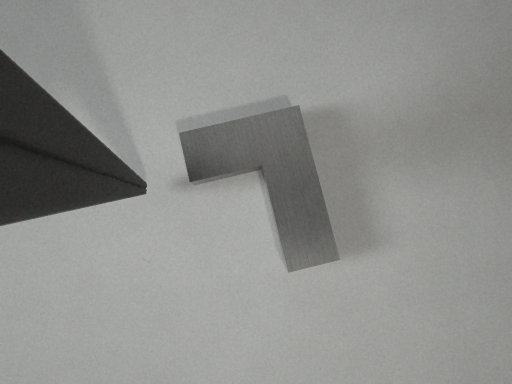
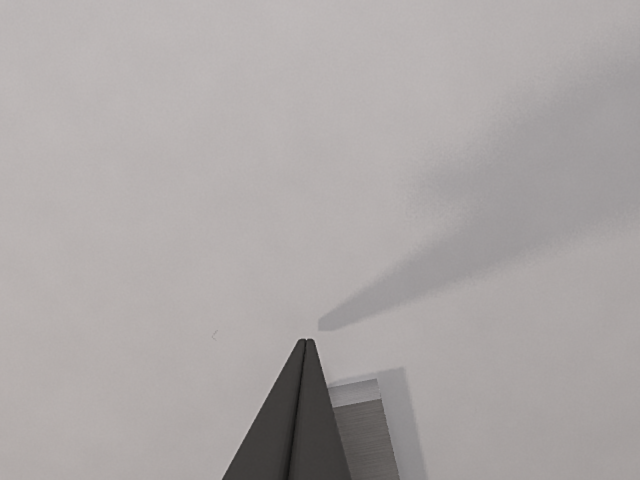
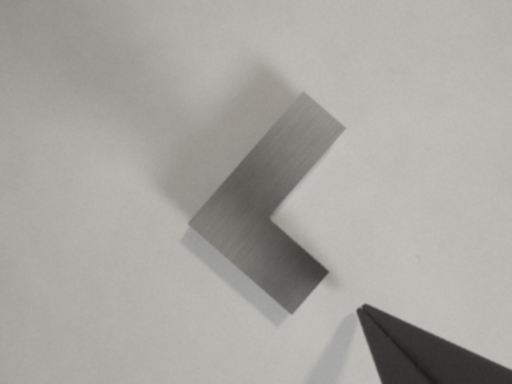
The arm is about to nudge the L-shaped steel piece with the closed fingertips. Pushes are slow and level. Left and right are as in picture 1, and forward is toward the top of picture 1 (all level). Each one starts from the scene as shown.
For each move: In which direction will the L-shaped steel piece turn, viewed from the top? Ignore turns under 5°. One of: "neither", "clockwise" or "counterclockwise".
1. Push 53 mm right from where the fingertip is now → neither
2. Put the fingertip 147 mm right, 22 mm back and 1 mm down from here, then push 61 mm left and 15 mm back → clockwise
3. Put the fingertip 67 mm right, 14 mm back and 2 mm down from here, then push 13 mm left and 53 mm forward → clockwise
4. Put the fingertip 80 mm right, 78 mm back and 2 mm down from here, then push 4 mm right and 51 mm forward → counterclockwise
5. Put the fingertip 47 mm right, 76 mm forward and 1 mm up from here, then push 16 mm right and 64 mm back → counterclockwise
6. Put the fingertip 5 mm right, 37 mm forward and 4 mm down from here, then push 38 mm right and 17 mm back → neither
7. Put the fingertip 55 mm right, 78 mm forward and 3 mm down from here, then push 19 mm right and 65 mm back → neither
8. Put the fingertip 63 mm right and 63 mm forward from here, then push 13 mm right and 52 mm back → neither
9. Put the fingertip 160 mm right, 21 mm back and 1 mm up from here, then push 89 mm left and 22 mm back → clockwise
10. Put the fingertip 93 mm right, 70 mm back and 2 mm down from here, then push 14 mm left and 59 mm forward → neither
